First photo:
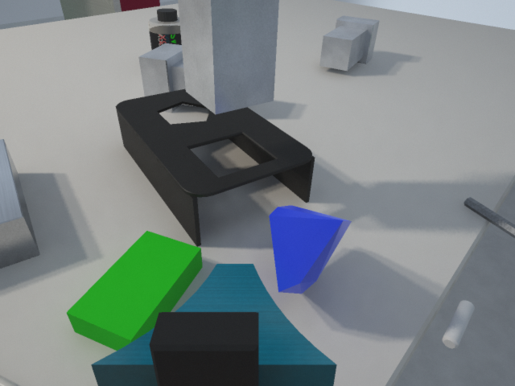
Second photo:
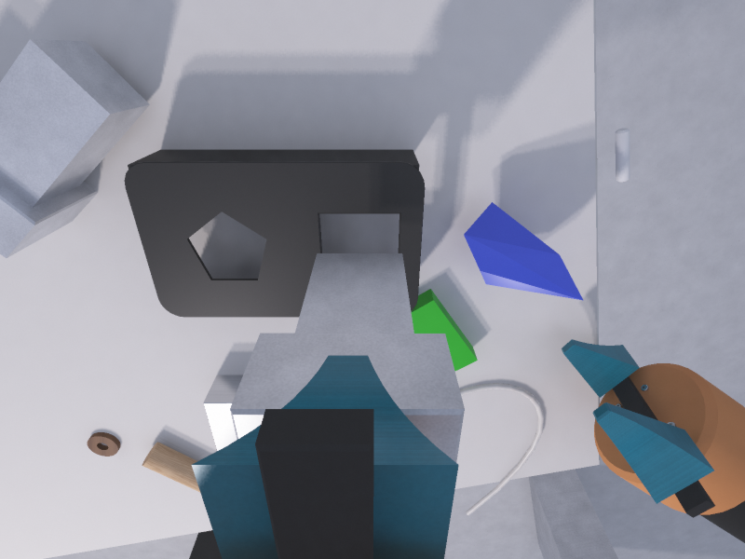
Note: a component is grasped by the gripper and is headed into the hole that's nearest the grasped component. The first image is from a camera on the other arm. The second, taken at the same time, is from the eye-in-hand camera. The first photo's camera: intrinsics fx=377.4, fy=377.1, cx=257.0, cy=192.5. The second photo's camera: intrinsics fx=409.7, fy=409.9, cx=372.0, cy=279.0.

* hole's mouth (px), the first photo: (231, 152)
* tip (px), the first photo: (228, 96)
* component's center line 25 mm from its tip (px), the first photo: (228, 55)
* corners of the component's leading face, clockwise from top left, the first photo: (185, 91), (239, 80), (273, 100), (215, 114)
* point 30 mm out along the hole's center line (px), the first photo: (230, 112)
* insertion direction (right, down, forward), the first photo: [-0.03, 0.81, 0.59]
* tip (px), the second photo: (360, 290)
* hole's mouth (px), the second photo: (360, 251)
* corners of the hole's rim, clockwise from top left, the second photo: (319, 214), (399, 214), (397, 284), (323, 284)
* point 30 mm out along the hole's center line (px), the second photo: (358, 275)
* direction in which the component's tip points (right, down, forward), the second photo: [0.00, -0.48, 0.87]
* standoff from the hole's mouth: 41.9 mm
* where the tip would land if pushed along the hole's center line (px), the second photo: (362, 253)
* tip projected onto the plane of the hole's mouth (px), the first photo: (229, 153)
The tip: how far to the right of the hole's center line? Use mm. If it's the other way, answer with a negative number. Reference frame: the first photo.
-1.1
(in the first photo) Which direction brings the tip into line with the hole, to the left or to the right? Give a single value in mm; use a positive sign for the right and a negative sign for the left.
+1.1
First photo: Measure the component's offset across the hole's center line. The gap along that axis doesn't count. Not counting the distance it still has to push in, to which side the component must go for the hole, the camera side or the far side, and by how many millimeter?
To the far side, 1.9 mm.
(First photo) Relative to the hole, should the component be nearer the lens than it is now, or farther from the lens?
Farther
